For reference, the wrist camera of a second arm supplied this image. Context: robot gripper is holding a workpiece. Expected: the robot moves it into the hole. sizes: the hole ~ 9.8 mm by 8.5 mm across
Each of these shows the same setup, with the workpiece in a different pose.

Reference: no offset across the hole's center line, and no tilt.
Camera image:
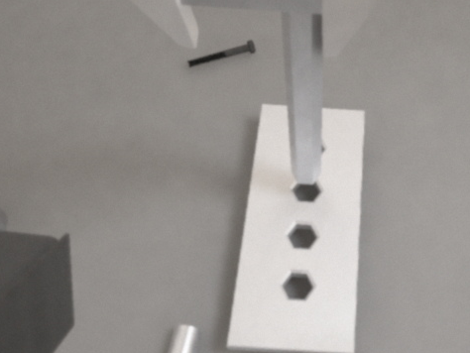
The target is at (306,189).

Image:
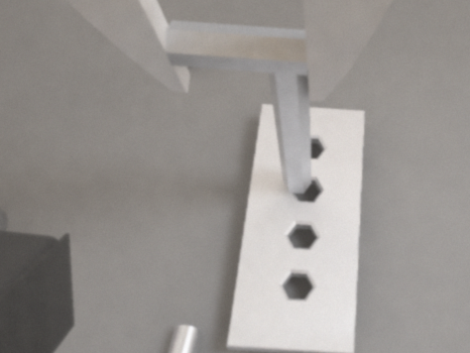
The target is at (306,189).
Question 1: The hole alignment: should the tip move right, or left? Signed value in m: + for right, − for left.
0.0030

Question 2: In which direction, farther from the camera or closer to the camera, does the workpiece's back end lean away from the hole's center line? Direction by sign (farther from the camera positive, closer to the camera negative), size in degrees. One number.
-8

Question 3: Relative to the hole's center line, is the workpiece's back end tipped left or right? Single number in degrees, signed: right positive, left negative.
-1

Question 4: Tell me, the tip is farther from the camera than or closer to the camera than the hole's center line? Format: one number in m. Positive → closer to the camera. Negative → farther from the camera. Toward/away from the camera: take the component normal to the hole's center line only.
-0.0023

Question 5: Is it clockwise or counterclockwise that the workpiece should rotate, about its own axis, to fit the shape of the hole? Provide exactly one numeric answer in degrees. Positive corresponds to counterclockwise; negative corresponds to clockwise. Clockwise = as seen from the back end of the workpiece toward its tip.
0
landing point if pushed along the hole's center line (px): (297,183)
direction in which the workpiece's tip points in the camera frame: [-0.03, 0.33, 0.94]
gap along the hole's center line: 0.0007 m

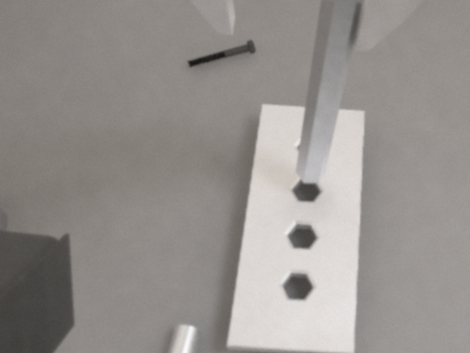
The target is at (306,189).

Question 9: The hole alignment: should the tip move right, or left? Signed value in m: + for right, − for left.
-0.0013

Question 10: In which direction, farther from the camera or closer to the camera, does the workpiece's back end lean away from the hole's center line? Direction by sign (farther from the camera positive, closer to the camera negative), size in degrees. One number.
3

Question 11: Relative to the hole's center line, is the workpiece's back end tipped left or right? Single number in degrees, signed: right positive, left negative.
7

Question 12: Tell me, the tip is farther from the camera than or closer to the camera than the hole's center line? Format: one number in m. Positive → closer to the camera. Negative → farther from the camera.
-0.0007

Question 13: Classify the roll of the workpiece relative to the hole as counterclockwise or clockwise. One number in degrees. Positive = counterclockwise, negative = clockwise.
7
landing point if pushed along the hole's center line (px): (310,187)
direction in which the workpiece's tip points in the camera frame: [-0.15, 0.51, 0.85]
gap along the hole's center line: 0.0085 m

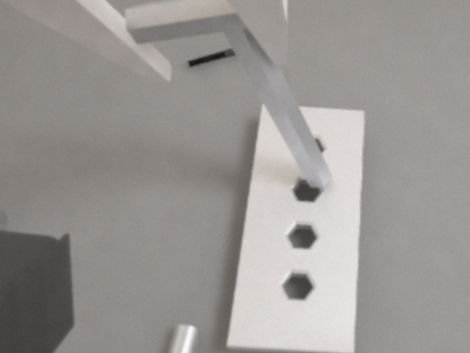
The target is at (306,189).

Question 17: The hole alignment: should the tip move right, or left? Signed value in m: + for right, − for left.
-0.0042

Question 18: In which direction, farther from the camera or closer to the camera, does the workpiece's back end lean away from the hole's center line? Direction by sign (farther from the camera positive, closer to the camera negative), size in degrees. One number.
2

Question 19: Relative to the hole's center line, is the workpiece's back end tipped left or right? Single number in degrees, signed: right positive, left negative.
-17

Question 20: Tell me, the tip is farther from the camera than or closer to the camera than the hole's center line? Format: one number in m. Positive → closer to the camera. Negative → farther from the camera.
-0.0037

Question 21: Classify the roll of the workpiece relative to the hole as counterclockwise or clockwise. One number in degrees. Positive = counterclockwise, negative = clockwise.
-2
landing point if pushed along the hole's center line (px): (319,179)
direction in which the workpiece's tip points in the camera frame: [0.26, 0.47, 0.84]
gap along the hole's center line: 0.0013 m

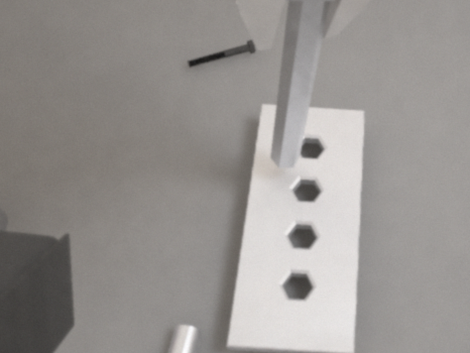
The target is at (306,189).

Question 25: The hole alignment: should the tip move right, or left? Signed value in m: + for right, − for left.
0.0066

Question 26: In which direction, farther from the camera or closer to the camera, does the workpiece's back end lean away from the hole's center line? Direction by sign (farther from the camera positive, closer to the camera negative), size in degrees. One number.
-1

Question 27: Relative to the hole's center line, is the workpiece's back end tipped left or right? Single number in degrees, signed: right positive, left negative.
7

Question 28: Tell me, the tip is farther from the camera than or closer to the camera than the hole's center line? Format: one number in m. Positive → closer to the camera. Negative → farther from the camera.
-0.0072

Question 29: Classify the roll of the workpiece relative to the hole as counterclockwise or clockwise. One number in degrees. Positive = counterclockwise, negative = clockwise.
12
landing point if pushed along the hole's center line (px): (285,171)
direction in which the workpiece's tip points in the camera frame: [-0.16, 0.45, 0.88]
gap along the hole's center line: 0.0082 m

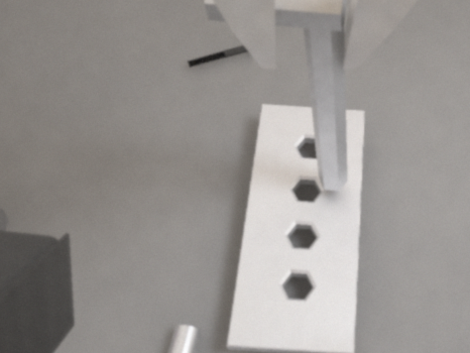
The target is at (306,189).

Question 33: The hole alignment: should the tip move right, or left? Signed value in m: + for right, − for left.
-0.0088

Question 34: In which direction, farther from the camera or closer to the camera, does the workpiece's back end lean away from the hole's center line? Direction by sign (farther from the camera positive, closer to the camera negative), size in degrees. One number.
0

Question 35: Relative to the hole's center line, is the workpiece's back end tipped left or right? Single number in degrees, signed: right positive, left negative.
-3

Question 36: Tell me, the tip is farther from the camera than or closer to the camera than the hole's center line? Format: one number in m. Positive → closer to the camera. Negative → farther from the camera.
-0.0010

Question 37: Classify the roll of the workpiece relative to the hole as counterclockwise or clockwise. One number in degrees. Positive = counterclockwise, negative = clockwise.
-5
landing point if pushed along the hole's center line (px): (332,186)
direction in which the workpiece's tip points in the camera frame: [0.03, 0.46, 0.89]
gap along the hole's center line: 0.0041 m

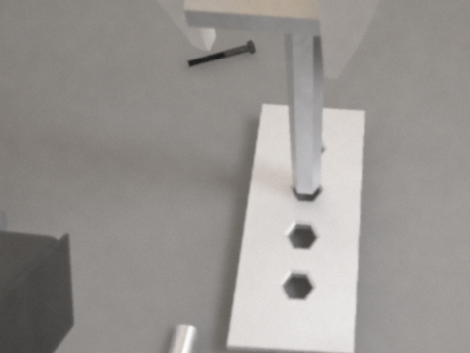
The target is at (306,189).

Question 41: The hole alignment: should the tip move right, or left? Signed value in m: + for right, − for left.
0.0000

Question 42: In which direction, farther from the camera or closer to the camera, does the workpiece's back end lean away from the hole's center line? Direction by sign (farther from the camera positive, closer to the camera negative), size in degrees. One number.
0

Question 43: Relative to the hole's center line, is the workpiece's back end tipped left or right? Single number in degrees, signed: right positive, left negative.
0

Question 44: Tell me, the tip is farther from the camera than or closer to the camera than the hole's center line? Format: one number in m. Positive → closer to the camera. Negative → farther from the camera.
0.0000

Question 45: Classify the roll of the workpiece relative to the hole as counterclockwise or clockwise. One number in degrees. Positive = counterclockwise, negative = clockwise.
0
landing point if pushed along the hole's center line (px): (306,188)
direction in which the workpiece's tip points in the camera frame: [-0.04, 0.46, 0.89]
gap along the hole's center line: 0.0032 m

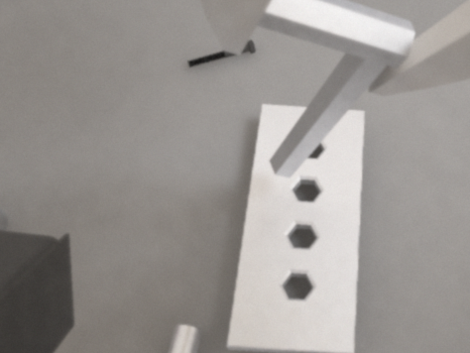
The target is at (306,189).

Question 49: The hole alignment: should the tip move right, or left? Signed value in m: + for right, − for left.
0.0069

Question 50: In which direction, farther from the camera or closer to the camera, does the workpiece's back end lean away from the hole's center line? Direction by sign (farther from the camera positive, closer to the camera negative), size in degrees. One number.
-13

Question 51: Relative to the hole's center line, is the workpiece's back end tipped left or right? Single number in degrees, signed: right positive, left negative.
18

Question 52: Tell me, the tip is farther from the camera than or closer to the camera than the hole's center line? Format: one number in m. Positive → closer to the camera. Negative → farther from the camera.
0.0002

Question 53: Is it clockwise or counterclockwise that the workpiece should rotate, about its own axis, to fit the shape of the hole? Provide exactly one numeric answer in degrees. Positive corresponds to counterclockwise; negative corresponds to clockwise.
0
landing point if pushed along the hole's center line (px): (285,190)
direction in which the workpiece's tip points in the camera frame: [-0.36, 0.26, 0.90]
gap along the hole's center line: 0.0156 m
